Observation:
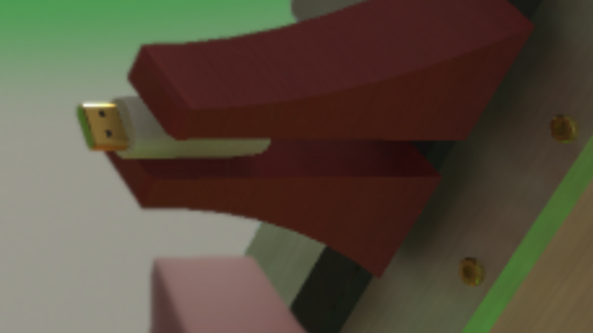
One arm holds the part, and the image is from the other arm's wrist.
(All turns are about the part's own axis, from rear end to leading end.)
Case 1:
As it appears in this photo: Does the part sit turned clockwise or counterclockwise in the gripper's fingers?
clockwise
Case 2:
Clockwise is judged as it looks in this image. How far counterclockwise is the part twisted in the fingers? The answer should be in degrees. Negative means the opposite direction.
-20
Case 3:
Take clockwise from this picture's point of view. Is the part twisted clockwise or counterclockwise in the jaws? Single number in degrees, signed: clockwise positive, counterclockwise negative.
+20
